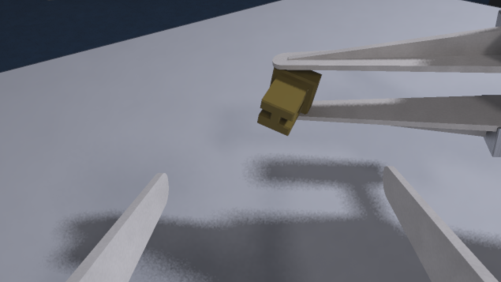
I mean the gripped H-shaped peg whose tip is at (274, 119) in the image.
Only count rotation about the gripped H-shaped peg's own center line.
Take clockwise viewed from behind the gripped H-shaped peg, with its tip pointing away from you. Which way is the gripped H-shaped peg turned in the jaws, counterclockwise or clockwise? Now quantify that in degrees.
20° counterclockwise
